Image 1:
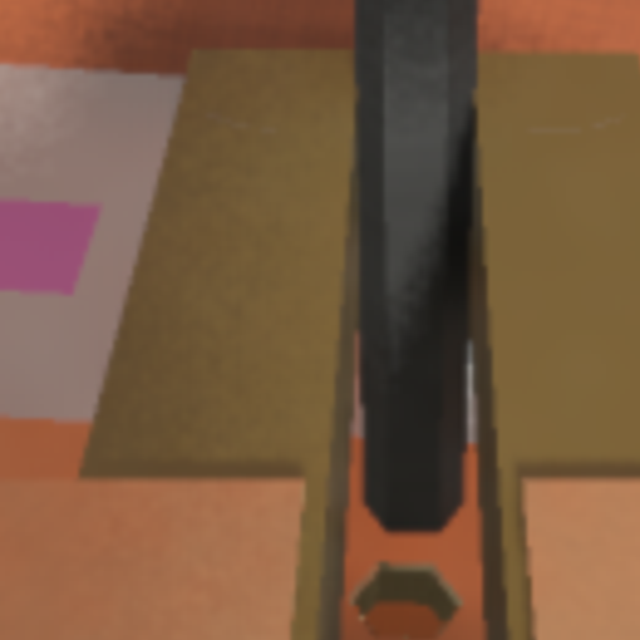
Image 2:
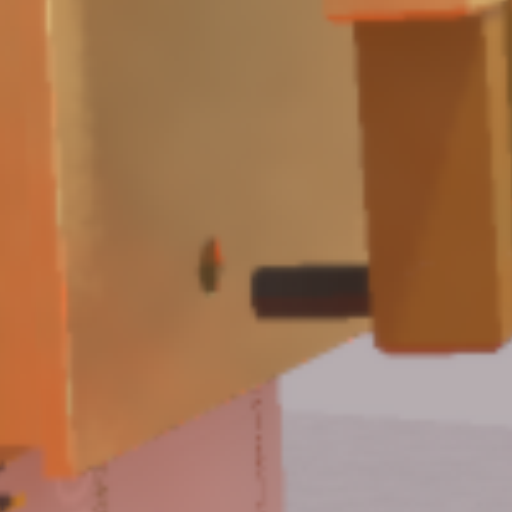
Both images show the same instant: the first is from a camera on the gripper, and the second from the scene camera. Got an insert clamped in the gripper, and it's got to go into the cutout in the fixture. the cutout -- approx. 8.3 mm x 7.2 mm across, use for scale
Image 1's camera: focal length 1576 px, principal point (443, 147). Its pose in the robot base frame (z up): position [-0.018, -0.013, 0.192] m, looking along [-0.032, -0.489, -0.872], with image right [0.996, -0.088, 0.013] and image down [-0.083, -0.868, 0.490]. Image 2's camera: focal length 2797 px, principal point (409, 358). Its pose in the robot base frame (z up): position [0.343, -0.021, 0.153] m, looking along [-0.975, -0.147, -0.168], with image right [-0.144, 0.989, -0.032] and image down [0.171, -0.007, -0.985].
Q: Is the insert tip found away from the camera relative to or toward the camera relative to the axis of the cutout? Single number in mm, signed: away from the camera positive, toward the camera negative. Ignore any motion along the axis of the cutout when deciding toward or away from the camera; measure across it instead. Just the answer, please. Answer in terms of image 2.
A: 0.4
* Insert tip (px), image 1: (413, 502)
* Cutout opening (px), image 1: (405, 600)
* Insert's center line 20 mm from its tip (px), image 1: (414, 294)
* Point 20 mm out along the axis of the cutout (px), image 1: (425, 397)
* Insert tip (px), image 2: (258, 293)
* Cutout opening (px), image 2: (210, 267)
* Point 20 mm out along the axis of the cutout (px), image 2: (348, 269)
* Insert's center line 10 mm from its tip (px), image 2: (329, 291)
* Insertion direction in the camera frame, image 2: [-0.95, -0.02, 0.31]
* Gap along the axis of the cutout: 6.9 mm
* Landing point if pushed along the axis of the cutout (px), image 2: (211, 292)
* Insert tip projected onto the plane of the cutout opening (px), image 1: (407, 568)
